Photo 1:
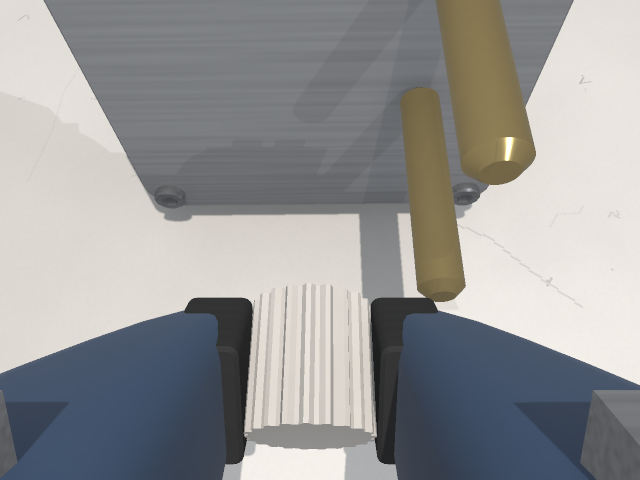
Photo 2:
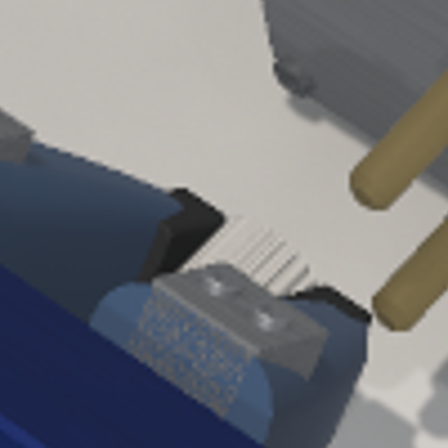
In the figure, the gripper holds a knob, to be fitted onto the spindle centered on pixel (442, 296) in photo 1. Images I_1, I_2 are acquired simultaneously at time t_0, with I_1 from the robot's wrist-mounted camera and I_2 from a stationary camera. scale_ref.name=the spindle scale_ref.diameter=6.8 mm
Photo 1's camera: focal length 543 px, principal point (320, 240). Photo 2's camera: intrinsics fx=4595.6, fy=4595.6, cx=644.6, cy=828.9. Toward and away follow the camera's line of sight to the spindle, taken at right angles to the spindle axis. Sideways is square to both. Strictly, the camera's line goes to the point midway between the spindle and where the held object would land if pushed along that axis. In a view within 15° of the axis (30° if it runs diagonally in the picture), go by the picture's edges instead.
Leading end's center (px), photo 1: (312, 308)
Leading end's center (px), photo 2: (274, 262)
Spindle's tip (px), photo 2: (384, 321)
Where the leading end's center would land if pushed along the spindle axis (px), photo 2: (280, 256)
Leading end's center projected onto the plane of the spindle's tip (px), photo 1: (312, 300)

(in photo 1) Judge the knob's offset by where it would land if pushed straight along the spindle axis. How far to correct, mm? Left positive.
-18.4 mm

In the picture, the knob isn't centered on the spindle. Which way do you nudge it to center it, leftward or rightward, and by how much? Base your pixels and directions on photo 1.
Rightward, 18.4 mm

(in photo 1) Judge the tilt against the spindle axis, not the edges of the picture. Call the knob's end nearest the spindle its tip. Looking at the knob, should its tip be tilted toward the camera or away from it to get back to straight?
toward

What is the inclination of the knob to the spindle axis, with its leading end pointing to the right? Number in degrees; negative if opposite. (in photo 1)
0.3

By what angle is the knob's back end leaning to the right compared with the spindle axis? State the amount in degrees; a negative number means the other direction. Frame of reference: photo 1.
-0.3

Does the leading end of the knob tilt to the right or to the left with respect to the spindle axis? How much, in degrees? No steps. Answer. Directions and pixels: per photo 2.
1.4° right

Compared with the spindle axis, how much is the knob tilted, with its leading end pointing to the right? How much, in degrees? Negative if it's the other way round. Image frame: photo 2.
1.4
